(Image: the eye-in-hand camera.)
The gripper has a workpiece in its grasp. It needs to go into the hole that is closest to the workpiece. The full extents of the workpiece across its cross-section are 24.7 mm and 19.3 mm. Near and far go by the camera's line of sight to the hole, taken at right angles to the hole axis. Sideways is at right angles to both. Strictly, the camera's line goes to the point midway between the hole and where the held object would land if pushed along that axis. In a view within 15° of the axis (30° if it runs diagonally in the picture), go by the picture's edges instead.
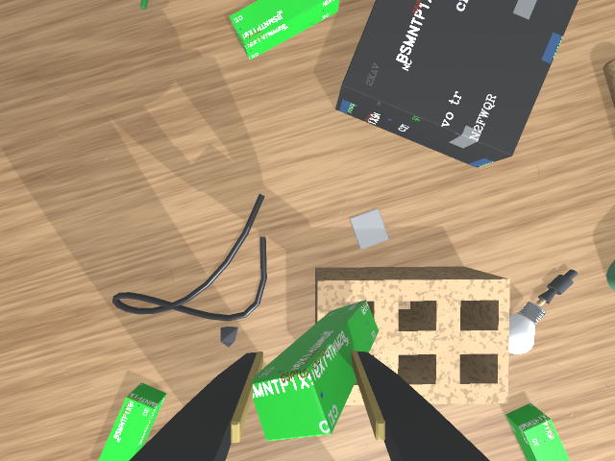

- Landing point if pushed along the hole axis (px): [349, 310]
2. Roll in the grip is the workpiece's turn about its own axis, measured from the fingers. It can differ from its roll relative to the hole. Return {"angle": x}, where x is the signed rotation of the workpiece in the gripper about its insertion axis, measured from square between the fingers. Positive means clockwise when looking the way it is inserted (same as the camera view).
{"angle": -23}
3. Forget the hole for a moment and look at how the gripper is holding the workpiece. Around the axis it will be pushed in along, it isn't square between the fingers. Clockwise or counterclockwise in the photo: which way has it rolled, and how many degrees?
counterclockwise, 23 degrees
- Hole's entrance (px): [355, 316]
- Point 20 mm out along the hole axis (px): [361, 328]
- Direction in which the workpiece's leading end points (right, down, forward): [0.42, 0.00, 0.91]
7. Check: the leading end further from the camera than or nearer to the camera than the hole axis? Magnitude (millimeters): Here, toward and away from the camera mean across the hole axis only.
Nearer, 5.2 mm
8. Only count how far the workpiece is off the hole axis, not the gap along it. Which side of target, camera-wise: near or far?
Near.
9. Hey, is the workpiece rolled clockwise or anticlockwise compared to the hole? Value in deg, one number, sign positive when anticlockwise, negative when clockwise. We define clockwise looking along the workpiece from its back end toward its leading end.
23
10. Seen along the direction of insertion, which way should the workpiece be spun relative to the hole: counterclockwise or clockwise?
It should be spun clockwise.
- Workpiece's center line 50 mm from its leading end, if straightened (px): [375, 364]
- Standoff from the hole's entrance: 16.6 mm
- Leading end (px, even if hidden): [354, 320]
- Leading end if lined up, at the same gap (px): [360, 326]
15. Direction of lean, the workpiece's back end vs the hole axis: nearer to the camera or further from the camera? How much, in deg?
Nearer, 13°
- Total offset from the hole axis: 5.4 mm
